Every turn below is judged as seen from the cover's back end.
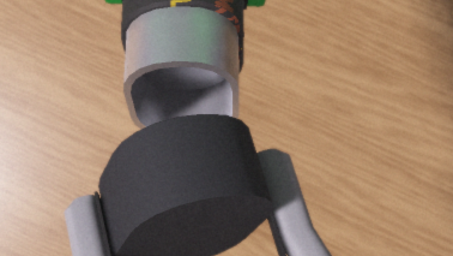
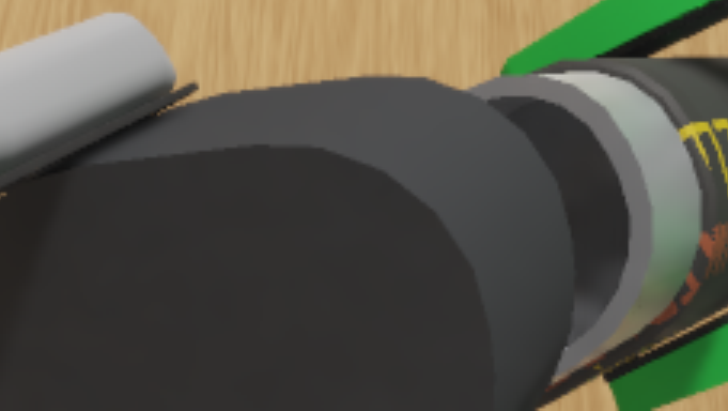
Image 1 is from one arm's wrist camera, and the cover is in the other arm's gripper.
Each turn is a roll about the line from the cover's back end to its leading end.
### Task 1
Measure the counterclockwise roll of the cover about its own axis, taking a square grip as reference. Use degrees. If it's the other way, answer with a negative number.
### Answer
-24
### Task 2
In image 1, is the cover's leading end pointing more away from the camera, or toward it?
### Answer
away
